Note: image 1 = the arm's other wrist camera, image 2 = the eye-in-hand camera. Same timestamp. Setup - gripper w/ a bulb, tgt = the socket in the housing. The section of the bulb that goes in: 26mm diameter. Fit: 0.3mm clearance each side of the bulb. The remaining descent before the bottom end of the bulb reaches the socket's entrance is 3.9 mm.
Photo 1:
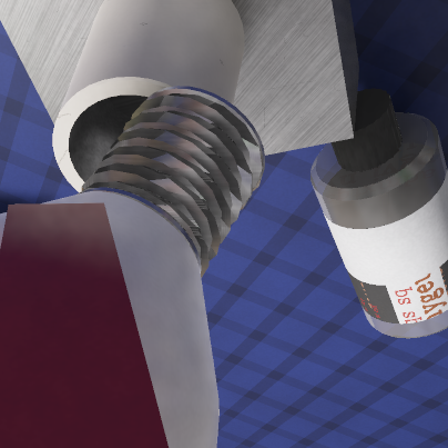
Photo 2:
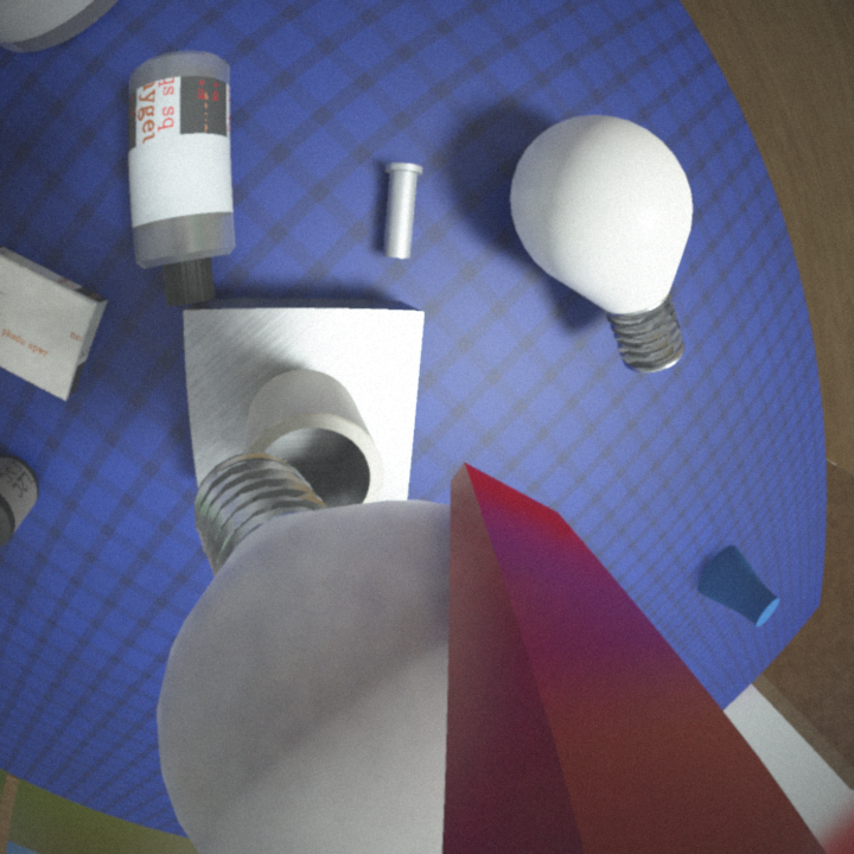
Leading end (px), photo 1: (200, 143)
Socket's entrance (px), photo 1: (134, 154)
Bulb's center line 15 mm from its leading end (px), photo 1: (160, 203)
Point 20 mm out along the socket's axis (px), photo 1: (112, 229)
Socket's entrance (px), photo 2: (312, 482)
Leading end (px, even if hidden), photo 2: (249, 503)
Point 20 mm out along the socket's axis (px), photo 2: (322, 534)
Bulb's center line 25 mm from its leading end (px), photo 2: (291, 573)
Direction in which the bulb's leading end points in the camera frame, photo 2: [-0.58, -0.35, 0.73]
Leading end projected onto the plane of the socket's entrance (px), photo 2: (249, 494)
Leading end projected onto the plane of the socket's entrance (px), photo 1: (203, 128)
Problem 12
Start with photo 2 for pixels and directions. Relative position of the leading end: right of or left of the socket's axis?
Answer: Left
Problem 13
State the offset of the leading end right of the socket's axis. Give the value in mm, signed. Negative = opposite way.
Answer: -14.5
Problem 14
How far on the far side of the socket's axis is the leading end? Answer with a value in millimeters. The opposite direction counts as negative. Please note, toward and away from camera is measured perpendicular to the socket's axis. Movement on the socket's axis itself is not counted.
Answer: 2.4
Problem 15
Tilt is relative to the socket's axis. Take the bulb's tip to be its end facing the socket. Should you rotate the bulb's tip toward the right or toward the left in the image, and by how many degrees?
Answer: Toward the right, 19°
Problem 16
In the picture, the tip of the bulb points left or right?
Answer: left
